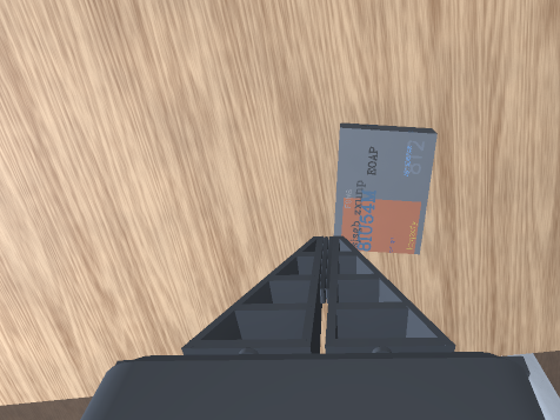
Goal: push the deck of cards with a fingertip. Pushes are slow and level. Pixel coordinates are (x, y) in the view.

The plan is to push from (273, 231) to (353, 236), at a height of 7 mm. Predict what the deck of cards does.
It slides, and turns counterclockwise by about 20° (seen from above).

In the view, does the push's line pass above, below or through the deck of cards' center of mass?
Below it

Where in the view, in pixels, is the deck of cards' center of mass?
(381, 190)
